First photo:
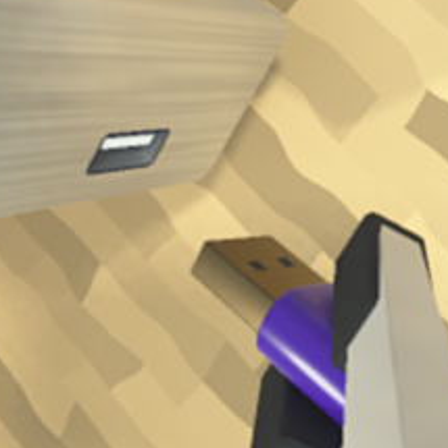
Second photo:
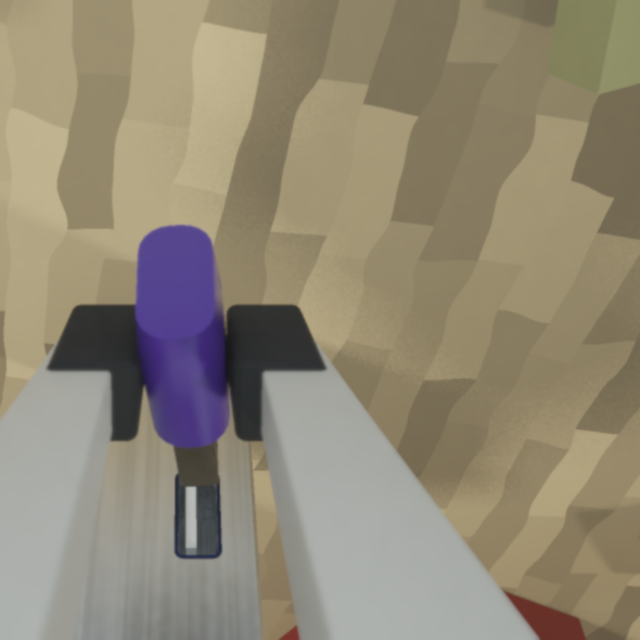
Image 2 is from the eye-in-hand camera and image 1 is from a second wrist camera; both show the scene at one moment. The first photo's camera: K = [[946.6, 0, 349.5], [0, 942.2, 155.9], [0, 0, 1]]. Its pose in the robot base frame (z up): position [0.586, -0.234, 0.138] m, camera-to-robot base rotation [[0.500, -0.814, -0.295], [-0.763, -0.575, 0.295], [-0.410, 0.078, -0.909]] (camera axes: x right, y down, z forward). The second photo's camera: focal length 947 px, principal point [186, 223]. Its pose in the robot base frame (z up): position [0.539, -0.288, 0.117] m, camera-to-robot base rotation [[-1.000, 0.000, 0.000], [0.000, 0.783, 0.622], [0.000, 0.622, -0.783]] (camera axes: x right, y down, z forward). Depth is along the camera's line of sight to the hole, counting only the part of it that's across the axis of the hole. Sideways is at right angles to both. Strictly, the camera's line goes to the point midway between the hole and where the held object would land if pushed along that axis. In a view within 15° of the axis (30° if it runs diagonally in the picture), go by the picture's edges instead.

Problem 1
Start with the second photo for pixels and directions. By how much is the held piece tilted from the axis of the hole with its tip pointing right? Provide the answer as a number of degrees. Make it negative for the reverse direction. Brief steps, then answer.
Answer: Tip at [198, 439]
30 mm back along its center line: [176, 287]
If it were straight, that would be at [201, 247]
The difference has a component of 23.7 px left
At about 10.21 px/mm, that's 23.7 / 10.21 = 2.3 mm
Its rear end leans asin(2.3 / 30) = 4° that way, so its tip points right
Answer: +4
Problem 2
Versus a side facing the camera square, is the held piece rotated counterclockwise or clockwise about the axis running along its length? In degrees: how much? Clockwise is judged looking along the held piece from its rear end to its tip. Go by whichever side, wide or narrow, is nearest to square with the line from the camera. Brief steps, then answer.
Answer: Across its tip, its midline runs from [180, 440] to [217, 438]
Square to the camera, that would run from [180, 442] to [217, 436]
So it's rolled about 7° clockwise
Answer: clockwise, 7 deg
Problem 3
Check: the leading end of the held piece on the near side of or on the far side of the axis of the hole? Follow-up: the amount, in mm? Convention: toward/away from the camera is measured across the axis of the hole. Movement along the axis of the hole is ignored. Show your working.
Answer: The second photo: tip at [198, 439], hole at [197, 513]
The first photo: tip at [230, 252], hole at [129, 150]
Let g be the gap along the axis, d the offset away from the second photo's camera, and s the offset to the right in the second photo
s ≈ 0.0 mm
In the second photo it looks 8.4 mm out along the axis: 0.57 g + 0.82 d = 8.4
In the first photo it looks 16.4 mm out along the axis: 0.89 g + 0.42 d + 0.2 s = 16.4
Solving: g = 20.2 mm, d = -3.8 mm
Answer: near side, 3.8 mm
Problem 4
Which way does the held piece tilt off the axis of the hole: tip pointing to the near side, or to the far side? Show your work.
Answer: Tip at [198, 439]
30 mm back along its center line: [176, 287]
If it were straight, that would be at [201, 247]
The difference has a component of 36.4 px to the near side
At about 6.72 px/mm, that's 36.4 / 6.72 = 5.4 mm
Its rear end leans asin(5.4 / 30) = 10° that way, so its tip points to the far side
Answer: far side
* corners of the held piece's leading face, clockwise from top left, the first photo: [203, 239], [270, 233], [255, 264], [187, 272]
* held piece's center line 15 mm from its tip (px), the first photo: [321, 329]
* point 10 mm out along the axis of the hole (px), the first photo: [186, 197]
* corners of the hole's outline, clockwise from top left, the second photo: [178, 474], [215, 474], [218, 555], [178, 555]
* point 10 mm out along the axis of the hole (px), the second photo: [198, 467]
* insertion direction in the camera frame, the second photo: [0.00, 0.78, 0.62]
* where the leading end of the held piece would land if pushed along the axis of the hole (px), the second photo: [197, 537]
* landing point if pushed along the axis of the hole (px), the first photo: [110, 152]
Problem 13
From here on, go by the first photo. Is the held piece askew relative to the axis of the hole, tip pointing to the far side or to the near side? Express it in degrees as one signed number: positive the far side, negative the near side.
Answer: +11
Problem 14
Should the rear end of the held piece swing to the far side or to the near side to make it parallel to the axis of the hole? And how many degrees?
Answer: far side, 11 deg
